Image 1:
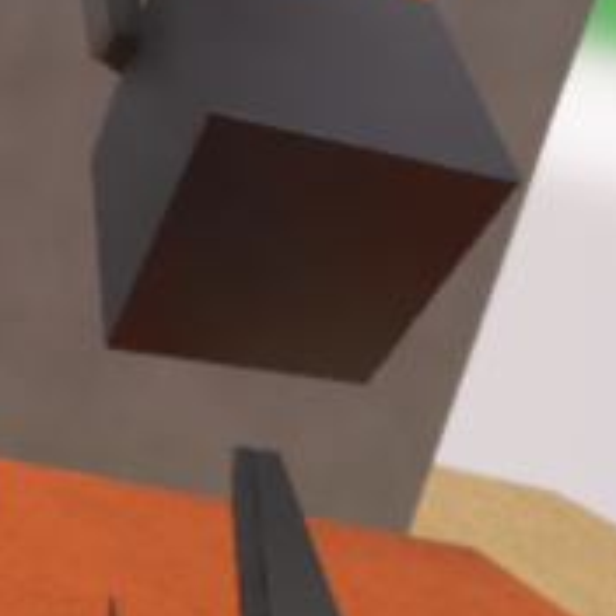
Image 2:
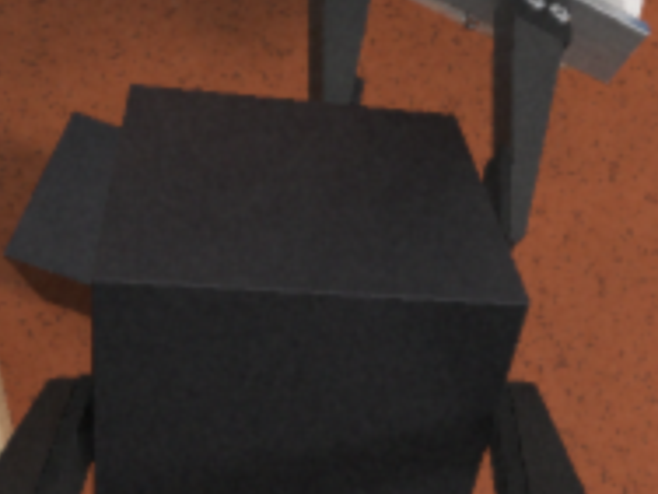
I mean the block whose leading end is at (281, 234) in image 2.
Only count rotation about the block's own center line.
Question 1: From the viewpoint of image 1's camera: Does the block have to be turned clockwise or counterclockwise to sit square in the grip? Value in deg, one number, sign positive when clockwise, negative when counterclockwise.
8
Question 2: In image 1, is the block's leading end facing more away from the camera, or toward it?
Toward
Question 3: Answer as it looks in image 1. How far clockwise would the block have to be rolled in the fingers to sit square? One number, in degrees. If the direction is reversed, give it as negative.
8
